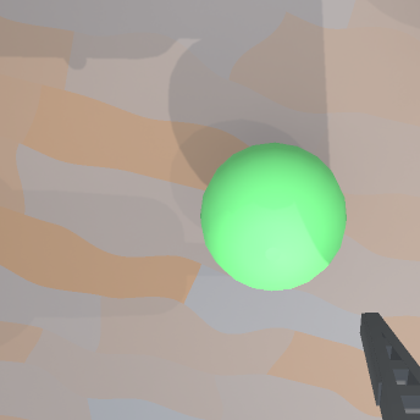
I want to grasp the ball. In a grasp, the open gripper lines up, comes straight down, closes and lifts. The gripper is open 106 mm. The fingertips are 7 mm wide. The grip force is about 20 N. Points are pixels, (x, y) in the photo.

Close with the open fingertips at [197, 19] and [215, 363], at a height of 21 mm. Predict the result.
A finger catches its edge, and pushes it aside.
